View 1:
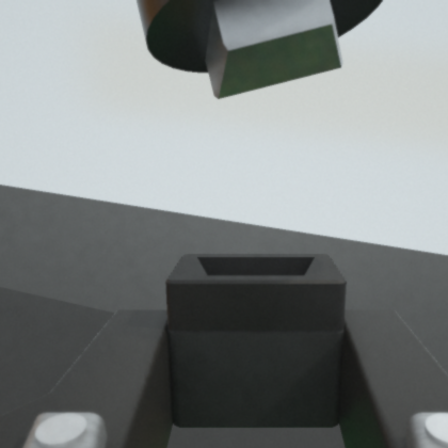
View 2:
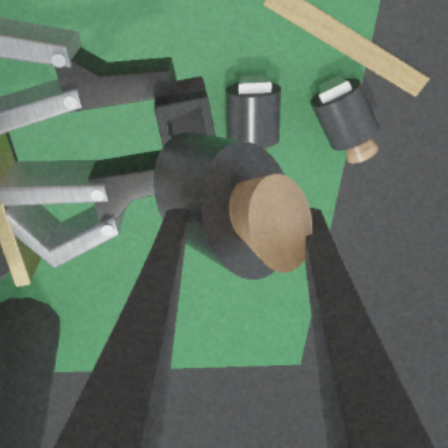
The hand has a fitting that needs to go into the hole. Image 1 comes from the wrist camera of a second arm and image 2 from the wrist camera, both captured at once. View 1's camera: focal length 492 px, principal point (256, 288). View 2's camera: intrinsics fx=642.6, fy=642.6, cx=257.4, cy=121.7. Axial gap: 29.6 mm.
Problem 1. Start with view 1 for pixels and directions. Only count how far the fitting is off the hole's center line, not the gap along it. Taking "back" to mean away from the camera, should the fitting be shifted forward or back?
back
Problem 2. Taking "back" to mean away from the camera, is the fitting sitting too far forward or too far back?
too far forward
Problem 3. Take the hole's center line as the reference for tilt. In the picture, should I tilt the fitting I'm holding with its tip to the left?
Yes
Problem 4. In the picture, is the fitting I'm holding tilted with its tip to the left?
No
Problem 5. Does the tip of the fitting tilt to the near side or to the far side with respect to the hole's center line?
near side
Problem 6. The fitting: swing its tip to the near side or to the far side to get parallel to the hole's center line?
far side
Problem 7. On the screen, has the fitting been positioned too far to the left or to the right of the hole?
It has been positioned too far to the right.
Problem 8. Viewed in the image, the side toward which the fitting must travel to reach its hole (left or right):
Left
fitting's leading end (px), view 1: (279, 62)
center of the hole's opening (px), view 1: (256, 265)
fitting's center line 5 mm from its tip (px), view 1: (271, 29)
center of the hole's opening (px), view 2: (188, 137)
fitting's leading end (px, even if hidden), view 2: (186, 186)
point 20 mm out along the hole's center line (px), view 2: (192, 161)
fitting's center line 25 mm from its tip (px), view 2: (219, 199)
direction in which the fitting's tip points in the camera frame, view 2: [-0.45, -0.05, 0.89]
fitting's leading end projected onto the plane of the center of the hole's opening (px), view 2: (182, 147)
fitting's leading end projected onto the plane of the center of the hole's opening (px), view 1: (277, 269)
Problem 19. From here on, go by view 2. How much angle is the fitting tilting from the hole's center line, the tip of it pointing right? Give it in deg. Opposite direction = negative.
-20
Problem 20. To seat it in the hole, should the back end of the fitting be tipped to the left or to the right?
left
